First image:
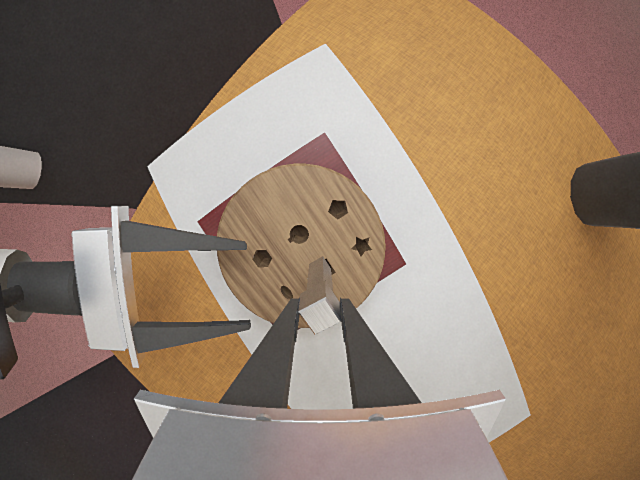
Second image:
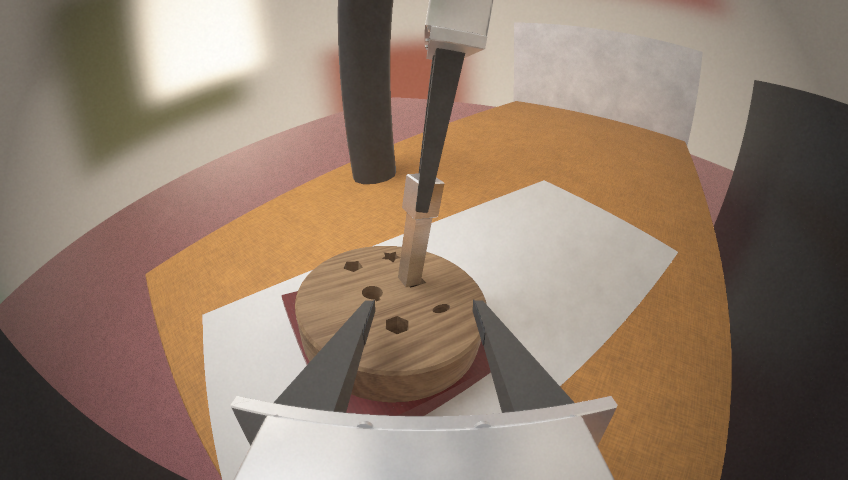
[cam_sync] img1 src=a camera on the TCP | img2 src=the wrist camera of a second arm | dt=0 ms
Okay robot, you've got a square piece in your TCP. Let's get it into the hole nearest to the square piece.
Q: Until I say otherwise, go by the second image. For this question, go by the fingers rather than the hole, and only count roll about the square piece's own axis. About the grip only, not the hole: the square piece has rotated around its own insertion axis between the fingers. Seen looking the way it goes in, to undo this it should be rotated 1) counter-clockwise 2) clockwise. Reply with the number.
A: 2
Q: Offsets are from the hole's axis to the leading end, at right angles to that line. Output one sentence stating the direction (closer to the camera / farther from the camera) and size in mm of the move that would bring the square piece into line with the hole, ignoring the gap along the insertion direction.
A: Move it 3.0 mm farther from the camera.
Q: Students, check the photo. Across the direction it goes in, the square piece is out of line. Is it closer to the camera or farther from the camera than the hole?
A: Closer
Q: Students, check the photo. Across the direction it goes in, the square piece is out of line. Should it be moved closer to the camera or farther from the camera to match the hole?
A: Farther
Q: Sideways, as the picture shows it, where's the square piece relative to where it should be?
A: Too far left
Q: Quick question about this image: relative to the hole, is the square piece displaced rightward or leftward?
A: It's displaced leftward.
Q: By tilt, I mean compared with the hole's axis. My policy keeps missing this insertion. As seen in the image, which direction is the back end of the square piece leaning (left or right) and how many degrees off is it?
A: Right, 3 degrees
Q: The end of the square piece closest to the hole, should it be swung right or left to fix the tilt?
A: It should be swung right.
